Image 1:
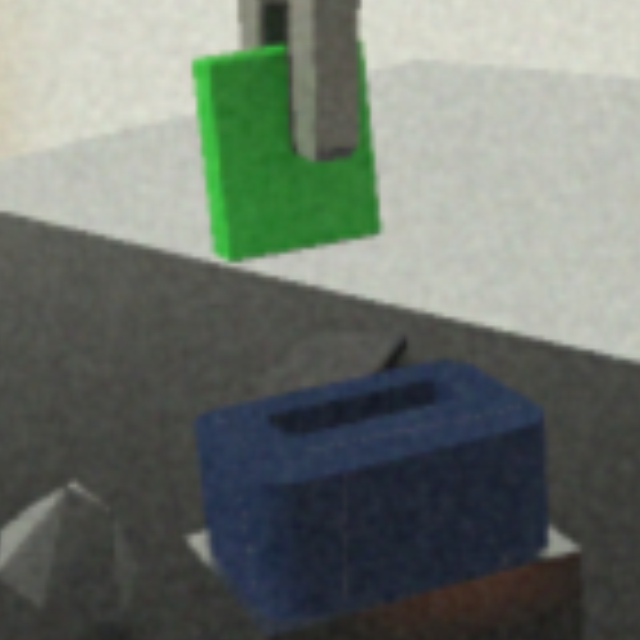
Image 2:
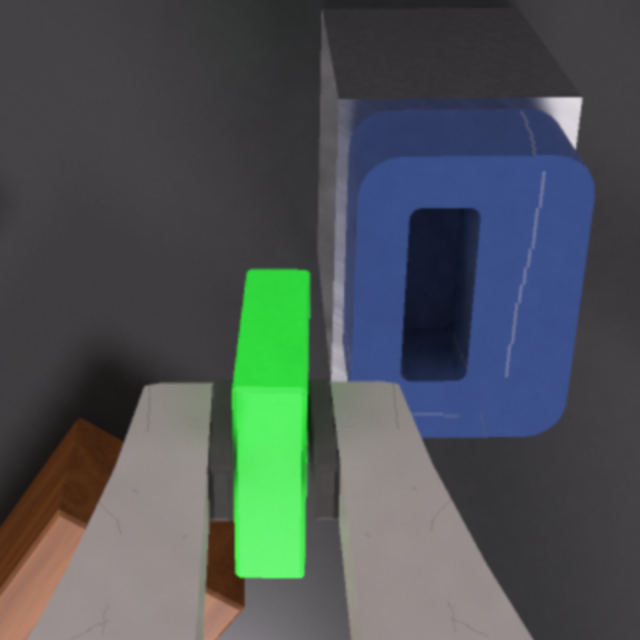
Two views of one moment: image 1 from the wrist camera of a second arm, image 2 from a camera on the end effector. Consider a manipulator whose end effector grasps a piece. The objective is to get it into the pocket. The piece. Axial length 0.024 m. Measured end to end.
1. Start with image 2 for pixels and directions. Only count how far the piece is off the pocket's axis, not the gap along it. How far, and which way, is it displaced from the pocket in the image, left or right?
17.9 mm left

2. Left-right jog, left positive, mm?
-17.9 mm

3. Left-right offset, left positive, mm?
17.9 mm

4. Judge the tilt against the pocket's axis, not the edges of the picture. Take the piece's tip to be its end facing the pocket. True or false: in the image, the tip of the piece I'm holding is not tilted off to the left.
True

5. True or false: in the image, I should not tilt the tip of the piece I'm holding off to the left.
False

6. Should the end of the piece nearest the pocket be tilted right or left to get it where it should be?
left

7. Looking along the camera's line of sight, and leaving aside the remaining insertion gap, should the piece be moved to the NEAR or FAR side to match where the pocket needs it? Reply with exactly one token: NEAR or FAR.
FAR

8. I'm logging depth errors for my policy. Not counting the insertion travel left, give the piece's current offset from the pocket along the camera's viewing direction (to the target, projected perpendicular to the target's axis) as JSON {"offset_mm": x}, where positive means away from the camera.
{"offset_mm": -3.8}

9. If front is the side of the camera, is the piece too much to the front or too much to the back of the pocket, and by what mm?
Too much to the front, 3.8 mm.
